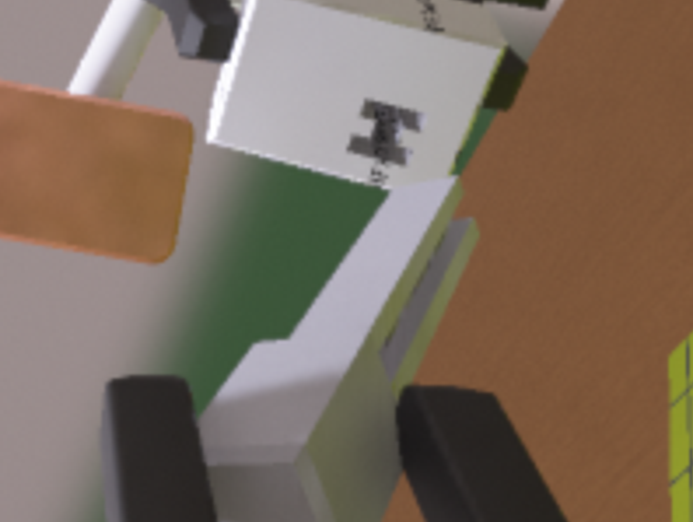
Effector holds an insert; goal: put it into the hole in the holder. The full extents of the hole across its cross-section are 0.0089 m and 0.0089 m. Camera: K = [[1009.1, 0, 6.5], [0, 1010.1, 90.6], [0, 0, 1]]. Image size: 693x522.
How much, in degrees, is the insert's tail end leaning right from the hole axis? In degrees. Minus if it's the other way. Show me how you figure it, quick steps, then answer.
Leading end at (437, 209)
50 mm back along its center line: (321, 411)
If it were straight, that would be at (512, 496)
The difference has a component of 168.4 px left
At about 11.72 px/mm, that's 168.4 / 11.72 = 14.4 mm
Its tail end leans asin(14.4 / 50) = 17° that way, so its leading end points right
Final answer: -17
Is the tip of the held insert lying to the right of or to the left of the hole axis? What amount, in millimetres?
4.2 mm right
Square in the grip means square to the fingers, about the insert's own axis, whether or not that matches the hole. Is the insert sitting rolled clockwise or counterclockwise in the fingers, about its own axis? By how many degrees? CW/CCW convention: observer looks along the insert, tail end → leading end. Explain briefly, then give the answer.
Across its leading end, its midline runs from (409, 214) to (466, 204)
Square in the fingers, that would run from (407, 201) to (467, 217)
So it's rolled about 29° counterclockwise
Final answer: 29° counterclockwise
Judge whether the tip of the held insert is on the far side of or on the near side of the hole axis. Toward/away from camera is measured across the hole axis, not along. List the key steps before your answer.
Leading end at (437, 209), hole at (386, 133)
Gap along the axis ≈ 15.3 mm
Pushed straight in, it lands at (423, 156)
Its miss has a component of 29.2 px to the far side
Scale that way ≈ 6.2 px/mm
Offset = 29.2 / 6.2 = 4.7 mm
Final answer: far side
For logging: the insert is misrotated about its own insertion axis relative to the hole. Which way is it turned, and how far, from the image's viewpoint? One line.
counterclockwise 38 degrees
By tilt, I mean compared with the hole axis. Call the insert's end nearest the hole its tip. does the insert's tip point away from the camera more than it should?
yes
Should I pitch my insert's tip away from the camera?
No.
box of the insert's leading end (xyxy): [401, 179, 474, 238]
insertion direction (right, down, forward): [0.24, -0.40, 0.88]
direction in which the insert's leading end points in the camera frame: [0.55, -0.28, 0.79]
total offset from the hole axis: 6.3 mm
